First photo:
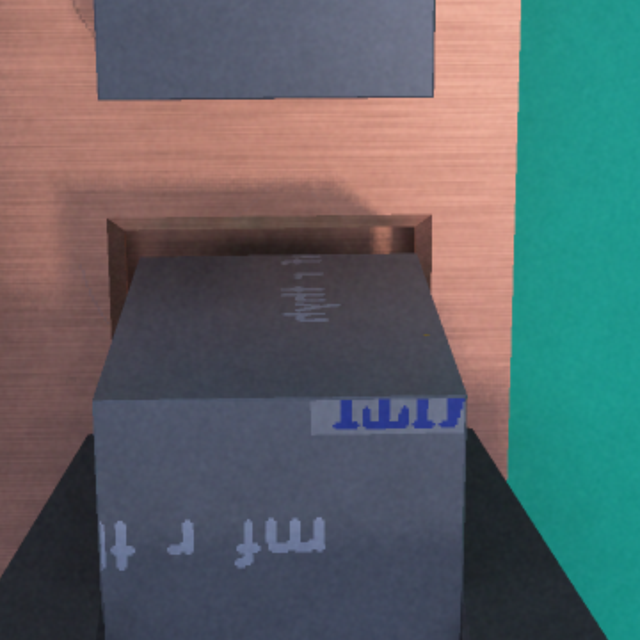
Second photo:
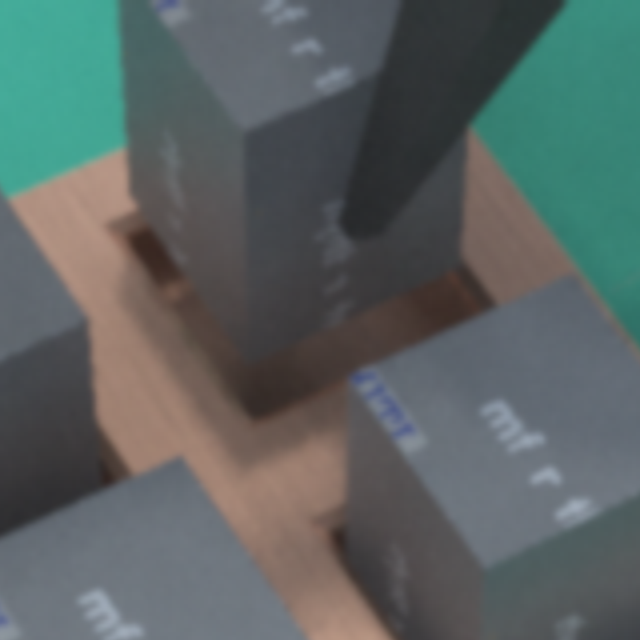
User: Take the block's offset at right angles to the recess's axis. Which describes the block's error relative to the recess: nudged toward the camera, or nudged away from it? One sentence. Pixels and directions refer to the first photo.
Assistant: It's nudged toward the camera.

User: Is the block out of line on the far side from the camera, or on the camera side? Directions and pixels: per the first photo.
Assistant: On the camera side, 1 mm.

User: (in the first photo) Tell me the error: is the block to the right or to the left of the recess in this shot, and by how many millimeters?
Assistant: To the right, 1 millimeter

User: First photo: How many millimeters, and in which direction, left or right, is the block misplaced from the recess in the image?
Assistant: 1 mm, right
